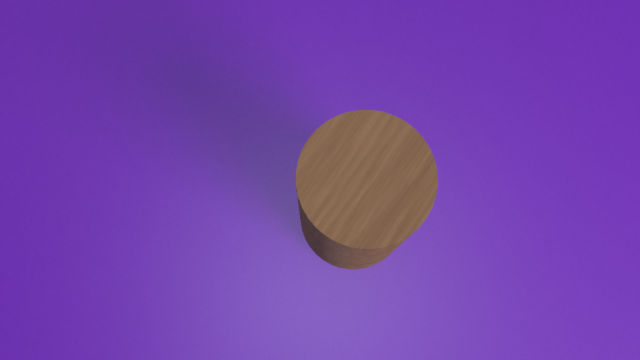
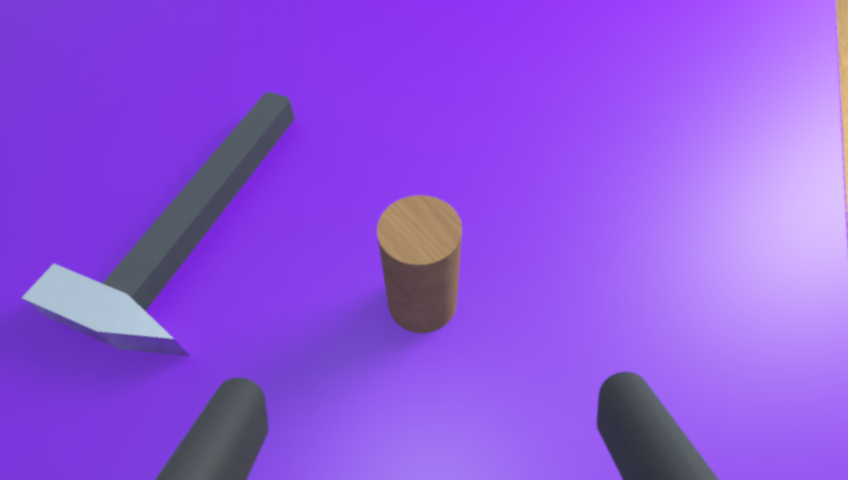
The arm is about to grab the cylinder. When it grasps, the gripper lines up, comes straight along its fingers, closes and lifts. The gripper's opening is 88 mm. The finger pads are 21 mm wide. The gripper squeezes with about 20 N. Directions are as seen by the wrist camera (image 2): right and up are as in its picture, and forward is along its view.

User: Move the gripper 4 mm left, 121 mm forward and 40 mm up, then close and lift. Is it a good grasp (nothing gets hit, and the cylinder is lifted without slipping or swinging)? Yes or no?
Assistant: Yes

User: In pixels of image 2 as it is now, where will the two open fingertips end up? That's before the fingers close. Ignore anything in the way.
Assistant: (329, 251) and (509, 248)

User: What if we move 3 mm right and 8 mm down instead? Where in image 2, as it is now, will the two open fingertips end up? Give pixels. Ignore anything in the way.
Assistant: (280, 439) and (608, 435)

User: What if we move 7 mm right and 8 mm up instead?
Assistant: (295, 381) and (623, 376)

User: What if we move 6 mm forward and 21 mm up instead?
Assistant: (274, 329) and (588, 324)

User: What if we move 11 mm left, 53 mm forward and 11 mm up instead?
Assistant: (279, 334) and (520, 331)

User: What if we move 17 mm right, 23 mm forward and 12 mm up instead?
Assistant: (342, 347) and (626, 342)

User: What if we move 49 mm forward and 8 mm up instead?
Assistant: (307, 345) and (552, 341)

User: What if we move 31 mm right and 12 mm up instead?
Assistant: (384, 366) and (713, 361)

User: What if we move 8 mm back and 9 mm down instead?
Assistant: (258, 454) and (606, 449)
